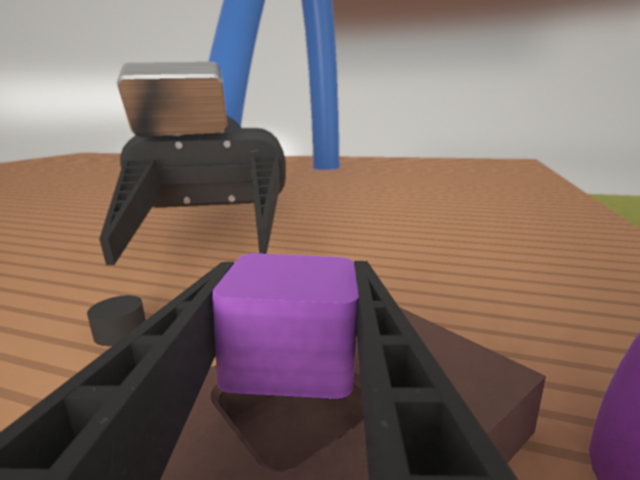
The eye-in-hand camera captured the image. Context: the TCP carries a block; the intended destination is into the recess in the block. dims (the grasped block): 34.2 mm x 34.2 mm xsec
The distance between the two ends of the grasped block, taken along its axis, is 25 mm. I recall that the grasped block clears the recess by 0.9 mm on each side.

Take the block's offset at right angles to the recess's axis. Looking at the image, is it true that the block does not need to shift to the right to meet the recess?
No
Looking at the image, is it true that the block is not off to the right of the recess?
Yes
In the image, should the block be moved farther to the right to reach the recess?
Yes
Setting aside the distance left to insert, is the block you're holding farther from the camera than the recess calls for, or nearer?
Farther
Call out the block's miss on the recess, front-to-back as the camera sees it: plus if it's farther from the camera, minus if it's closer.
+1.1 mm
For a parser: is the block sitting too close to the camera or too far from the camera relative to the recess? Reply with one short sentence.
It is too far from the camera.
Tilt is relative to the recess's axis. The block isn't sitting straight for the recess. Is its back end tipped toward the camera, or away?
Away
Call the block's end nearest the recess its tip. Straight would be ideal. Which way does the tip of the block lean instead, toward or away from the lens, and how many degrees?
Toward the lens, 4°
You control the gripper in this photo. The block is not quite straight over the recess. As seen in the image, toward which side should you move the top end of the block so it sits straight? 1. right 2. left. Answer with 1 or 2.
2
